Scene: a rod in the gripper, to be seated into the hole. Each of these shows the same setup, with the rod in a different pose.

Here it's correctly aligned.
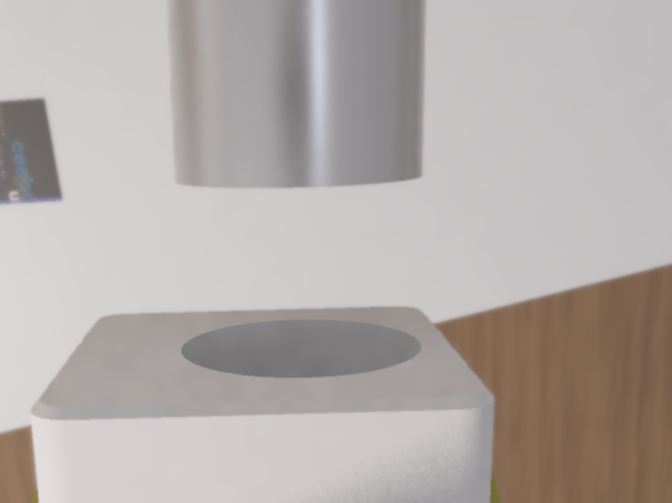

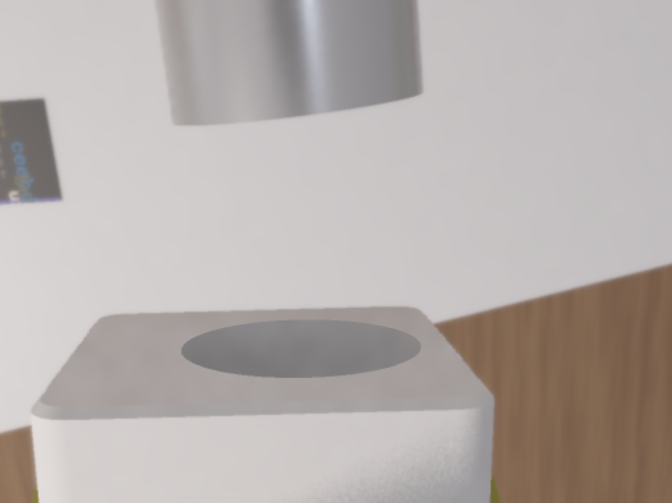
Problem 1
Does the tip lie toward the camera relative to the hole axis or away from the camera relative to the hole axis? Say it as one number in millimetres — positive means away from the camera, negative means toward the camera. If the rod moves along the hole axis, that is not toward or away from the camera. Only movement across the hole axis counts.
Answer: -0.2
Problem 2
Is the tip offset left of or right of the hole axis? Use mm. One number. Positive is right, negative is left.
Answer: 0.0
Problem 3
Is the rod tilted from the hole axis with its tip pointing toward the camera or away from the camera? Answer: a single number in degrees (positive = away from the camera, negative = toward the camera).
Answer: 4
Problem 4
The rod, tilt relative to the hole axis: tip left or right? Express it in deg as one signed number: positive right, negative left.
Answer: 5

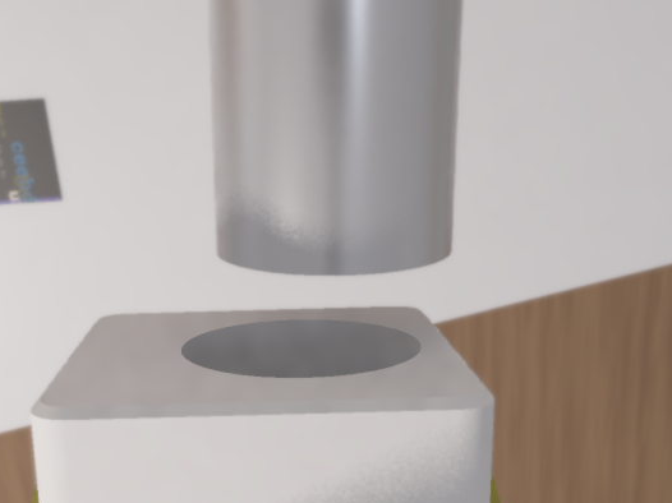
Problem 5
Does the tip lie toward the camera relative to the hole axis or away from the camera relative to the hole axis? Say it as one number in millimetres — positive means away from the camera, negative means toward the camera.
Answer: 4.2
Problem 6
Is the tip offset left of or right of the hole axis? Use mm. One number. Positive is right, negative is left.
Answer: 4.3
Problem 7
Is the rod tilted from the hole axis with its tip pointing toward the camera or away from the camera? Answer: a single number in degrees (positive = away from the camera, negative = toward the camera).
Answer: 4
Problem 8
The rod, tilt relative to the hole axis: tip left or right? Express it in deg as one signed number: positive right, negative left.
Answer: 0

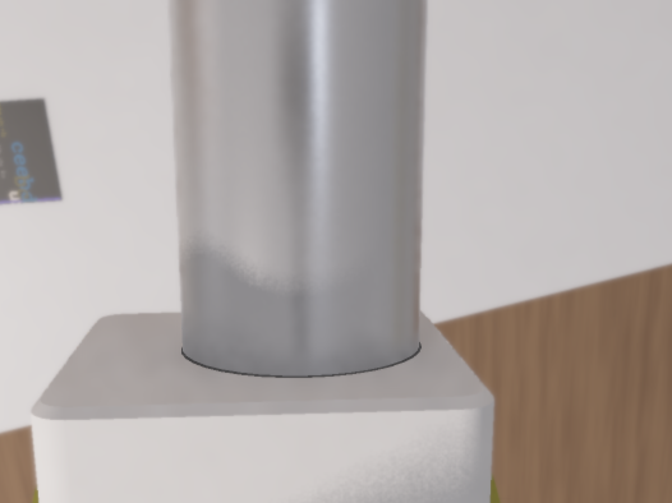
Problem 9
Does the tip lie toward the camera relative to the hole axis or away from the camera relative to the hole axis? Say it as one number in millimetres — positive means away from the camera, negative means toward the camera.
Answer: 0.0
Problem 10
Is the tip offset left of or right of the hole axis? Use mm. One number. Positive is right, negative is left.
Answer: -0.1
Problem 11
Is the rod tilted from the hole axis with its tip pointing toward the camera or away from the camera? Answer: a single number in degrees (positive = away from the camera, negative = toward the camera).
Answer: 0
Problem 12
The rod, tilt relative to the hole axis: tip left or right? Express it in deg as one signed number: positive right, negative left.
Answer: 0

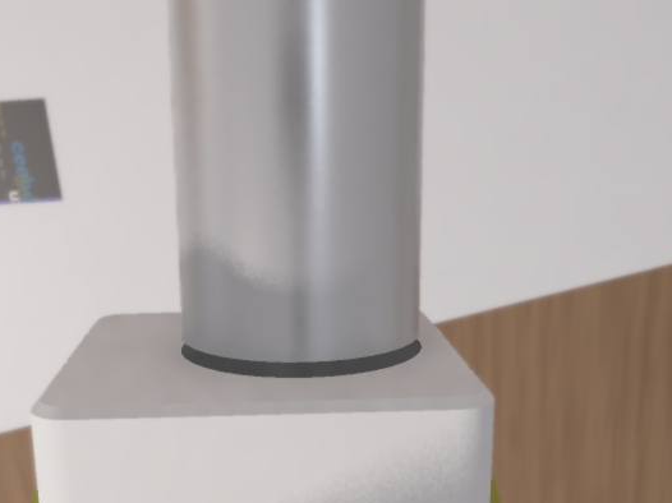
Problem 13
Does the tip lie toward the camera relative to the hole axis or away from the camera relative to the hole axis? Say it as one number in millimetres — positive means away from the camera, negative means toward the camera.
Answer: 0.0
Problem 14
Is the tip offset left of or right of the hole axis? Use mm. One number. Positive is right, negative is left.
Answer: -0.1
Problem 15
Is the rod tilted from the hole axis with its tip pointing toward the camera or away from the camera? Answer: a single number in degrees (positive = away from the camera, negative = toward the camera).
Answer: 0
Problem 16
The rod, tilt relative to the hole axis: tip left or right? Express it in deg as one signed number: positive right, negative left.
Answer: 0

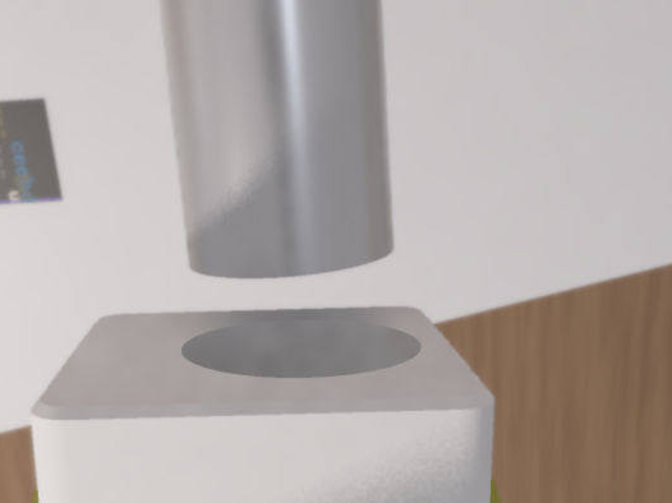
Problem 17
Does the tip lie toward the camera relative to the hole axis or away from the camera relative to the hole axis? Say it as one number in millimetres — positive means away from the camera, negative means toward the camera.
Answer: 20.5
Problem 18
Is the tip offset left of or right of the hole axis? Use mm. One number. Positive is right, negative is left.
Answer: -1.1
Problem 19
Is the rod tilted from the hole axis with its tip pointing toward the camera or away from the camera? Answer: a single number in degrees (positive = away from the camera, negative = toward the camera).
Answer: 3
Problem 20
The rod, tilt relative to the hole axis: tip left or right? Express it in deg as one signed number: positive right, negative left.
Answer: 4

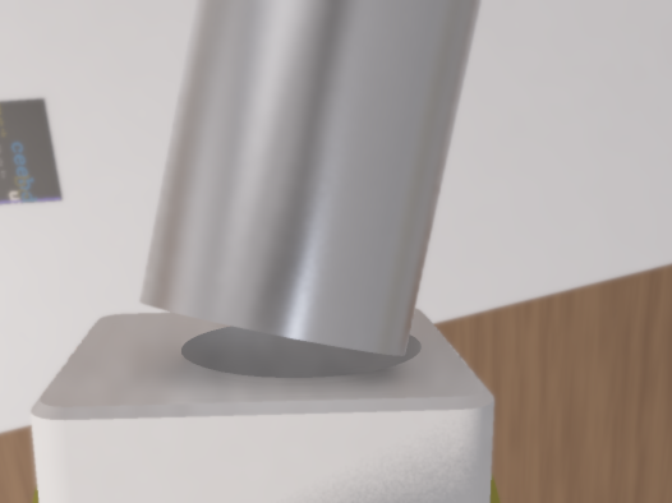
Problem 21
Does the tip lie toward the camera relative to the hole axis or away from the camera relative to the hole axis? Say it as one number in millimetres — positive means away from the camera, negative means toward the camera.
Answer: -14.6
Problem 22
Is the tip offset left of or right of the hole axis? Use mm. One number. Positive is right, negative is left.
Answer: -3.4
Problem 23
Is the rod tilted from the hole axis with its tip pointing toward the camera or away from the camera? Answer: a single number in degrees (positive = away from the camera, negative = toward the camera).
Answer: -11
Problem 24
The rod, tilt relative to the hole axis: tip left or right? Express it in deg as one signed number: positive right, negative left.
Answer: -13

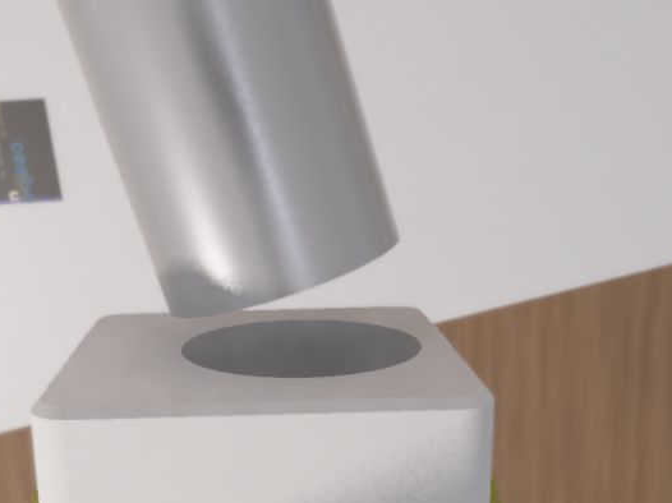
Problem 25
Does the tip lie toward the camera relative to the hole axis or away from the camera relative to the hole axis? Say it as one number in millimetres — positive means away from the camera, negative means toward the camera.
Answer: -0.5
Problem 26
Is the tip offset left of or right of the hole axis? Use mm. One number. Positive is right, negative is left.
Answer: -2.0
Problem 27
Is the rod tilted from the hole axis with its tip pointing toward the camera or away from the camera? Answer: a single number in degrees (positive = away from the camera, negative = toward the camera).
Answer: 1
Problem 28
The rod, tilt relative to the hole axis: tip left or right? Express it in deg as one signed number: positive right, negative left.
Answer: 17
